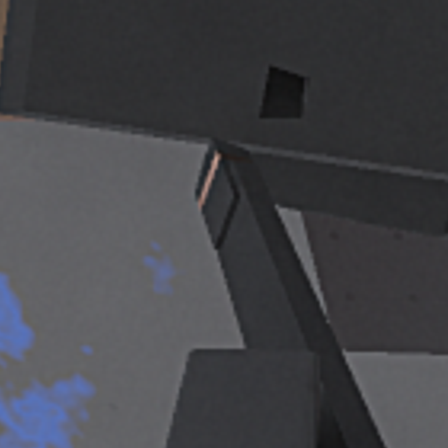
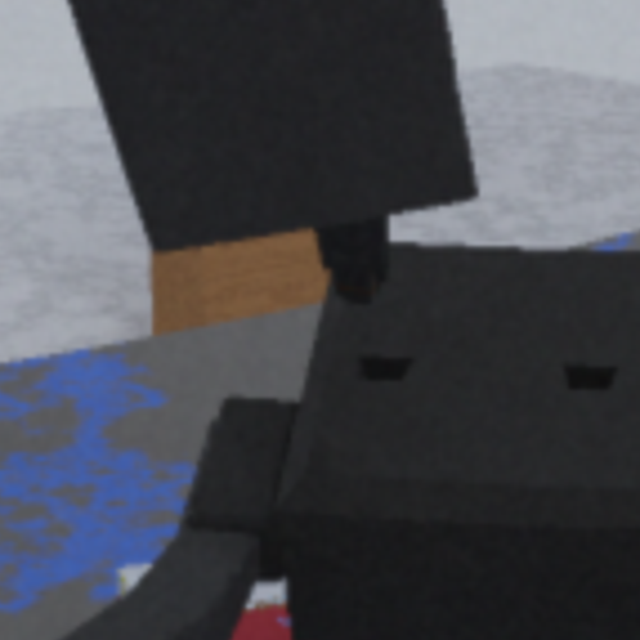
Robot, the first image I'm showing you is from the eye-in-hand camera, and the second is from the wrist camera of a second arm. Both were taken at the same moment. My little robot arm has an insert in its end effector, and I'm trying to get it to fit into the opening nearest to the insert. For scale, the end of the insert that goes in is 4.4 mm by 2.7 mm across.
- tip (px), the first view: x=215, y=149
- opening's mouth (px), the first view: x=284, y=95
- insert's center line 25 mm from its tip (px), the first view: x=317, y=424
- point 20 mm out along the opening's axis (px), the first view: x=267, y=288
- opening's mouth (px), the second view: x=383, y=368
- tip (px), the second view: x=359, y=298
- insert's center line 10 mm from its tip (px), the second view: x=351, y=233
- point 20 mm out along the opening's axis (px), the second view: x=375, y=178
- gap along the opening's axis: 4.2 mm
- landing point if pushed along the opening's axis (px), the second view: x=362, y=335
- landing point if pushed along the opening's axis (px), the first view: x=221, y=113

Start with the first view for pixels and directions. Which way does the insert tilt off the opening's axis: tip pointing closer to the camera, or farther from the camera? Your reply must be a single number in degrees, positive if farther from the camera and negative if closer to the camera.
0

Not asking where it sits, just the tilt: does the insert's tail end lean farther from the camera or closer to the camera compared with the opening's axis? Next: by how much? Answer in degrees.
0 degrees

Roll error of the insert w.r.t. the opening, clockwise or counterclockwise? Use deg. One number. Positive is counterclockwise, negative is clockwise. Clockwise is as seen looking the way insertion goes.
-8

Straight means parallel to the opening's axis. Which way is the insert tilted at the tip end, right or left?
Left

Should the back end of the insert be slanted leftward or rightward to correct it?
It should be slanted leftward.

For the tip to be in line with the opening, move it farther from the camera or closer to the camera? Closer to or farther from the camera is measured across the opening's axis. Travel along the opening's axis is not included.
closer

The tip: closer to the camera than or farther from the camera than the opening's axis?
farther

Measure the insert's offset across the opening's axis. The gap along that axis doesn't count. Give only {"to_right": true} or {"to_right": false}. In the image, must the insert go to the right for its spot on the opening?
{"to_right": true}

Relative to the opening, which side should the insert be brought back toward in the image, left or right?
Right

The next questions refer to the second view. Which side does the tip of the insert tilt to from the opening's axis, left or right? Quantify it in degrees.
right, 2 degrees
